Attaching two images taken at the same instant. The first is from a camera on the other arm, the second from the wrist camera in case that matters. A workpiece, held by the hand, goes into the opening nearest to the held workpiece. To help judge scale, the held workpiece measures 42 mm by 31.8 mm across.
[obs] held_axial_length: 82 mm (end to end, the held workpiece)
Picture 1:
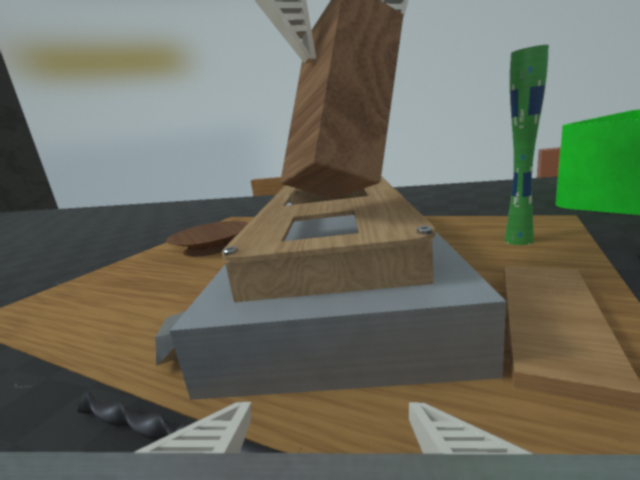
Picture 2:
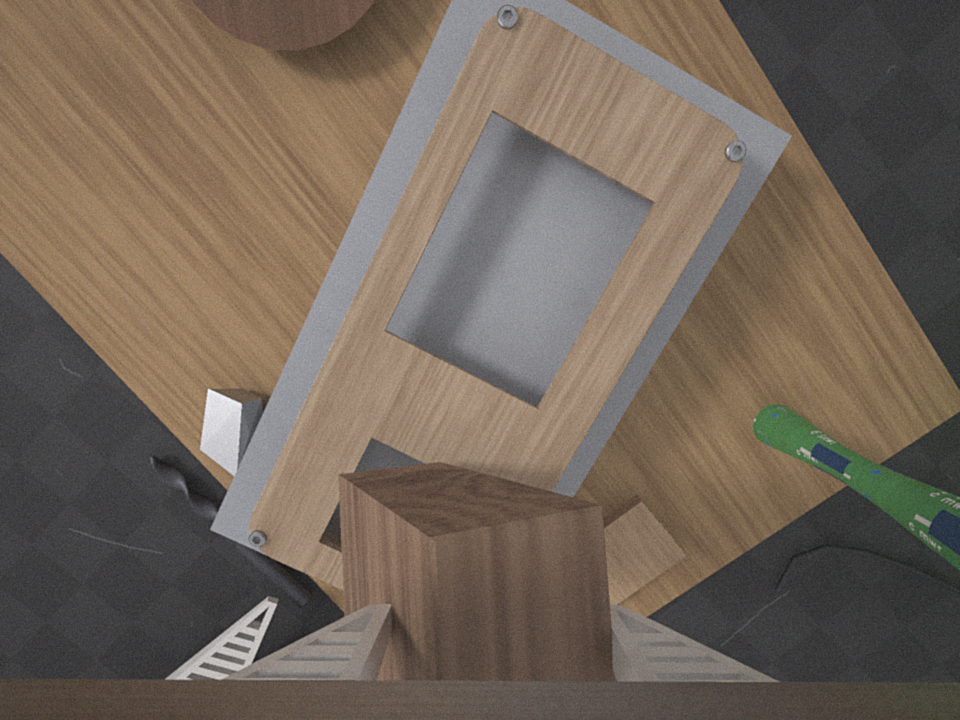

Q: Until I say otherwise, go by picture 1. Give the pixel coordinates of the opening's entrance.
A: [321, 223]

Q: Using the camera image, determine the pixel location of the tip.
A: [326, 183]

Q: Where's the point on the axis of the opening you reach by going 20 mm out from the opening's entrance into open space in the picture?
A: [316, 181]

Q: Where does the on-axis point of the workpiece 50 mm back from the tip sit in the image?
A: [341, 85]

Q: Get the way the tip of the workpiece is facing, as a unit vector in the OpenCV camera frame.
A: [-0.16, 0.98, -0.13]

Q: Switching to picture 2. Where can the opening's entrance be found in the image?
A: [388, 511]

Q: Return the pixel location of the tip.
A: [394, 537]

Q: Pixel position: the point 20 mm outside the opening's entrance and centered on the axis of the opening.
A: [376, 544]

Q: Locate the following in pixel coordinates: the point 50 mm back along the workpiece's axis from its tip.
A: [456, 590]

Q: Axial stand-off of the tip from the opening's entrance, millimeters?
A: 18.0 mm

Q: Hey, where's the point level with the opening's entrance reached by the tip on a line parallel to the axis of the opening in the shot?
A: [403, 508]

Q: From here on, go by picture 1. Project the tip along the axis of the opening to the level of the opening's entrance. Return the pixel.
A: [330, 221]

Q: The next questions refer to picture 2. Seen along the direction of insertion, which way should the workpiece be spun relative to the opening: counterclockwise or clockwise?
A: It should be spun clockwise.

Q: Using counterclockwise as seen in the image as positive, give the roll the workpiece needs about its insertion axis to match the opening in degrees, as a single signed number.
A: -28

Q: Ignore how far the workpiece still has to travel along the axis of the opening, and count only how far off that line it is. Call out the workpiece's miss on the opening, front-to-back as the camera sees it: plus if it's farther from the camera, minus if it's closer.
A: -2.8 mm

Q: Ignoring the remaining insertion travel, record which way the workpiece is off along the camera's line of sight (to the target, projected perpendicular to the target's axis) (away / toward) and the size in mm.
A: Toward, 2.8 mm

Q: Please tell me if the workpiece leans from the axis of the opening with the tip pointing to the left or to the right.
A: Left

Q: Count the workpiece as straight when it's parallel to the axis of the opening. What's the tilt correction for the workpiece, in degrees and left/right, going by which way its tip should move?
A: 18° right

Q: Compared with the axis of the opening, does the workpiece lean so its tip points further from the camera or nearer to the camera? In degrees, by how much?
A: Further, 24 deg

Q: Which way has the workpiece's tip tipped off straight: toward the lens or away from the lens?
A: Away from the lens, by 24°.

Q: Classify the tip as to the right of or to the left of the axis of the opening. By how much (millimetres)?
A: Right, 4.6 mm

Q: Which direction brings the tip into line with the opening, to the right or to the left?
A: Left

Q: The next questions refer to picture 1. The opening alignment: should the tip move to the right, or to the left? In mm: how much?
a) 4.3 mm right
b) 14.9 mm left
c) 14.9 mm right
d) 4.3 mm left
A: d

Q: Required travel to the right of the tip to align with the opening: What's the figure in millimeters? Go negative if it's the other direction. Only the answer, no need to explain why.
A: -4.3

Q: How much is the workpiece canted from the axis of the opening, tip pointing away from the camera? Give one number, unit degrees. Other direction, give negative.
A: -26

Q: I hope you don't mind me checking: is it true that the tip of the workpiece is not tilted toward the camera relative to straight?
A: No
